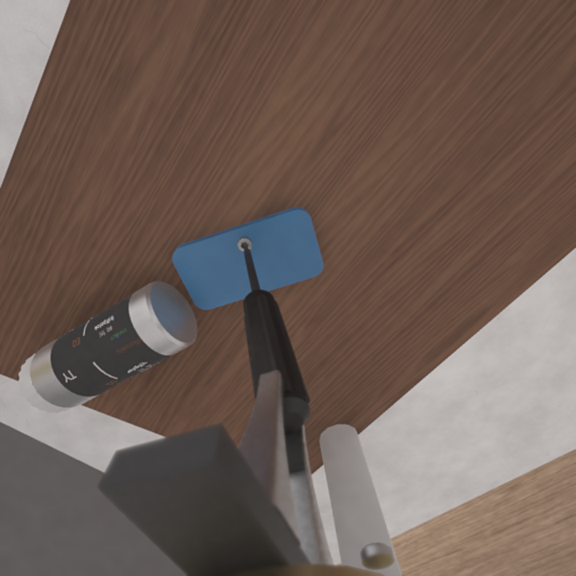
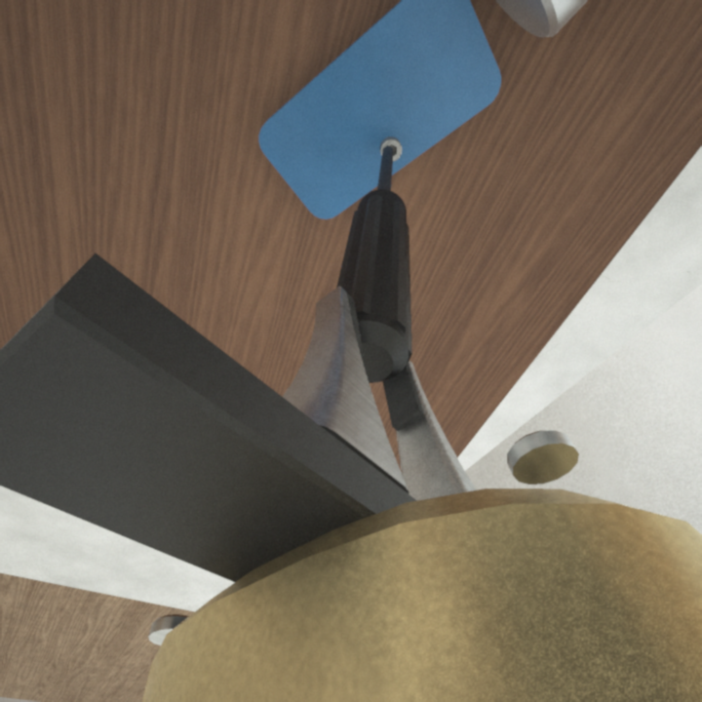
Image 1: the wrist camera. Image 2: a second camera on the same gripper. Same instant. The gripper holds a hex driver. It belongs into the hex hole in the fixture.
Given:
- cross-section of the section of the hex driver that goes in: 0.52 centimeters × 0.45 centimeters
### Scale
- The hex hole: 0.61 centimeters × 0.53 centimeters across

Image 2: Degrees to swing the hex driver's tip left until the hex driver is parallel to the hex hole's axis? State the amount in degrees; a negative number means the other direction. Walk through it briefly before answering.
Tip at (388, 150)
50 mm back along its center line: (384, 187)
If it were straight, that would be at (399, 183)
The difference has a component of 14.9 px left
At about 2.61 px/mm, that's 14.9 / 2.61 = 5.7 mm
Its back end leans asin(5.7 / 50) = 7° that way, so its tip points right
Answer: 7
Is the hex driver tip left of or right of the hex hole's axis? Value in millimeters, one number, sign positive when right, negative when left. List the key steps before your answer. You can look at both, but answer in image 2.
Tip at (388, 150), hex hole at (391, 150)
Gap along the axis ≈ 6.0 mm
Pushed straight in, it lands at (386, 147)
Its miss has a component of 4.7 px left
Scale that way ≈ 2.04 px/mm
Offset = 4.7 / 2.04 = 2.3 mm
Answer: -2.3
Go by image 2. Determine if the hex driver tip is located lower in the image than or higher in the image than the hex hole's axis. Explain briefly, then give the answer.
Tip at (388, 150), hex hole at (391, 150)
Gap along the axis ≈ 6.0 mm
Pushed straight in, it lands at (386, 147)
Its miss has a component of 3.2 px up in the image
Scale that way ≈ 2.2 px/mm
Offset = 3.2 / 2.2 = 1.5 mm
Answer: Higher
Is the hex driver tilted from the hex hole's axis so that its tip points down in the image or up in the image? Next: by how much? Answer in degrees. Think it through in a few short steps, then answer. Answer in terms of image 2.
Tip at (388, 150)
50 mm back along its center line: (384, 187)
If it were straight, that would be at (399, 183)
The difference has a component of 3.9 px down in the image
At about 2.67 px/mm, that's 3.9 / 2.67 = 1.5 mm
Its back end leans asin(1.5 / 50) = 2° that way, so its tip points up in the image
Answer: Up, 2°
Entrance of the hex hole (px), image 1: (244, 245)
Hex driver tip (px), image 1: (246, 251)
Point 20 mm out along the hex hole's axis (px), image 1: (243, 255)
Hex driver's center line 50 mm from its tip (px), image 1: (253, 281)
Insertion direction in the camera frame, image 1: [-0.08, -0.46, 0.89]
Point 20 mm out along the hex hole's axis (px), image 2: (395, 161)
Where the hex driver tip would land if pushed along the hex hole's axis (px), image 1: (247, 248)
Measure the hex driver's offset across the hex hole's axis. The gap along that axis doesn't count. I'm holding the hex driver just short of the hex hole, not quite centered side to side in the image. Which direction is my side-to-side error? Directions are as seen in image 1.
Rightward.
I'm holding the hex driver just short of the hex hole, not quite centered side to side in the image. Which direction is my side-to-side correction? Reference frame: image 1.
Leftward.
